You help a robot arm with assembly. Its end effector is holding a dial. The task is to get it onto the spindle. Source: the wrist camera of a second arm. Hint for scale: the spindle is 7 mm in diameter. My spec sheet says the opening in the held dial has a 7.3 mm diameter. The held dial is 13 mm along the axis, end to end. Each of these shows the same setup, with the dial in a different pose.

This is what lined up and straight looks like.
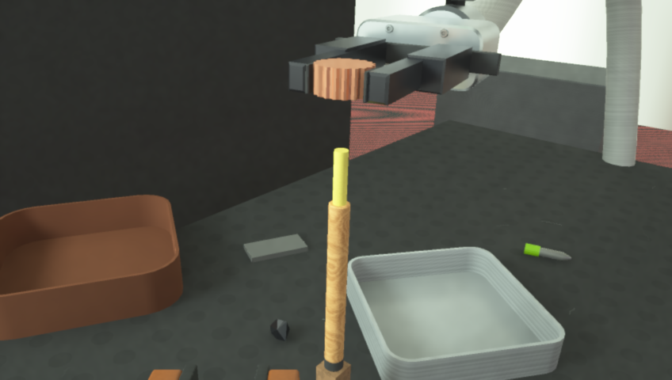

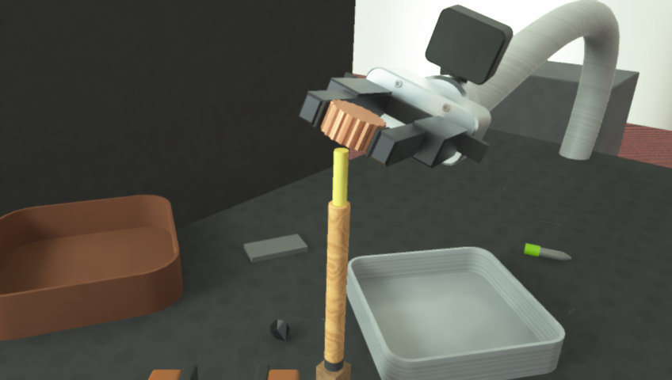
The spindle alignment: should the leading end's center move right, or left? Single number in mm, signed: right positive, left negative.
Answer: -2.8
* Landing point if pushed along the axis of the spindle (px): (347, 151)
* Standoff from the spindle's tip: 6.5 mm

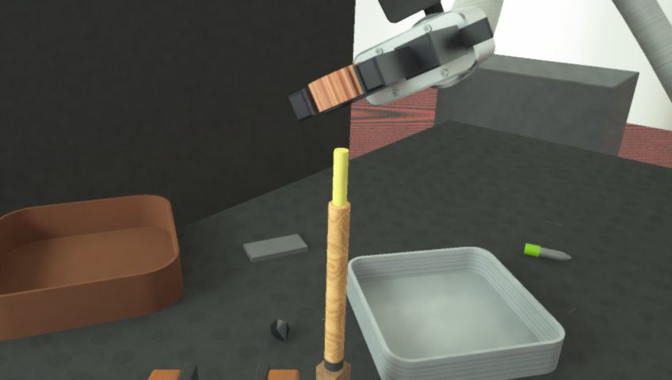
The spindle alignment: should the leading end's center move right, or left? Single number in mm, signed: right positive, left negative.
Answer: -1.6
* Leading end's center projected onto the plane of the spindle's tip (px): (344, 147)
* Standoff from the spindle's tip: 23.4 mm

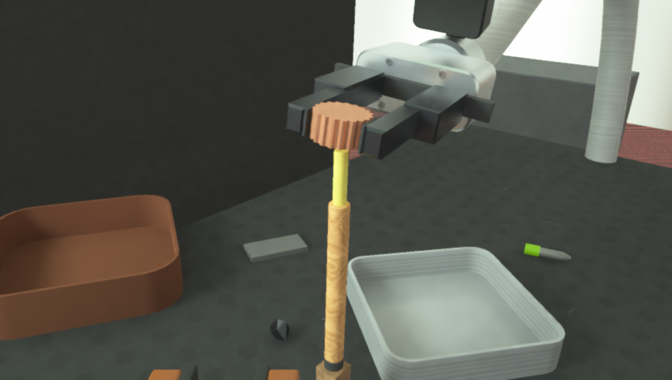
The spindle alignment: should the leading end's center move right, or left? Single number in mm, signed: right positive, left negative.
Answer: 1.3
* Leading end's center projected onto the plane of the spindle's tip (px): (338, 152)
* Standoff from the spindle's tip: 6.8 mm
